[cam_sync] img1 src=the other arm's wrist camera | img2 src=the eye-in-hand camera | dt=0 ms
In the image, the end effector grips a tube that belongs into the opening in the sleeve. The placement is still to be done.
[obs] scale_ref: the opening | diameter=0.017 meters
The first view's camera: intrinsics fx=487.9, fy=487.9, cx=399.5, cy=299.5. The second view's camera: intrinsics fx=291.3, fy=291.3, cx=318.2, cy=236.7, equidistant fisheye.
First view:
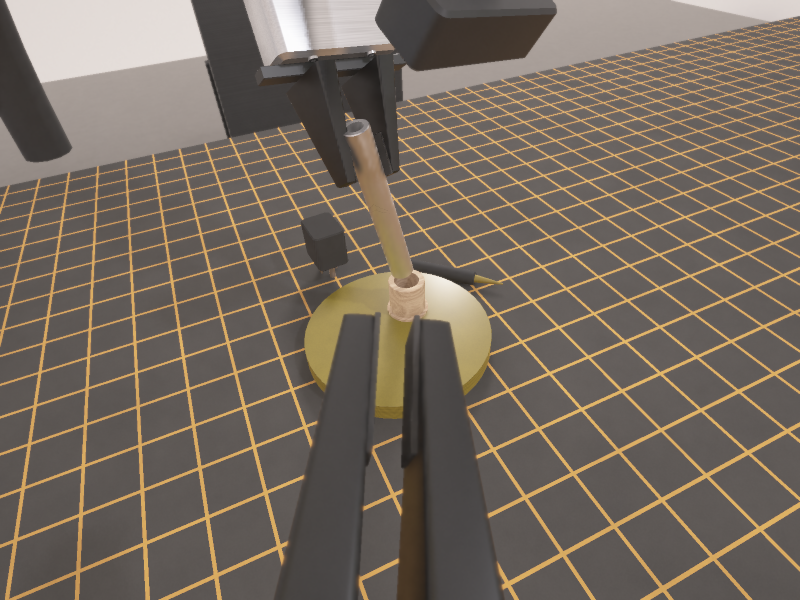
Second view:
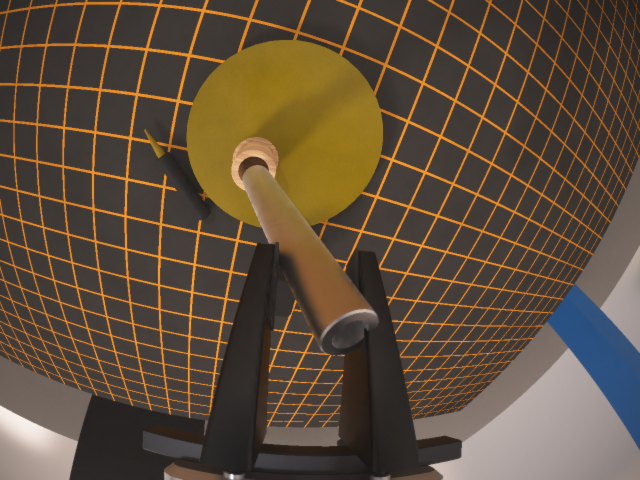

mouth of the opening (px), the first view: (406, 280)
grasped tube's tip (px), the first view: (402, 270)
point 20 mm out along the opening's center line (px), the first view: (405, 256)
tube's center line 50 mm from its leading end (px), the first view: (383, 212)
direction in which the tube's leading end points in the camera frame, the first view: [0.22, 0.63, 0.75]
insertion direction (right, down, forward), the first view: [0.05, 0.74, 0.67]
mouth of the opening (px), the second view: (253, 171)
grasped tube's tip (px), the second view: (256, 179)
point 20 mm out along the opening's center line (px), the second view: (251, 183)
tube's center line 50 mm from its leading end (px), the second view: (281, 222)
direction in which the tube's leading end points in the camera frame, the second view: [-0.37, -0.49, 0.79]
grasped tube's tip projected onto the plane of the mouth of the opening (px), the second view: (257, 173)
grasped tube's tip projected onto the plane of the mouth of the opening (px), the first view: (402, 280)

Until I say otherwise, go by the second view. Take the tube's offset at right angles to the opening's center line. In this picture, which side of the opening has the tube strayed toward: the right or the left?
It has strayed toward the right.

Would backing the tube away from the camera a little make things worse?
Yes

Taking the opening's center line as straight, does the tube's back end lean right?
yes

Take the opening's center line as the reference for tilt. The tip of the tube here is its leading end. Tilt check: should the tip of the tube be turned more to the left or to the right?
right
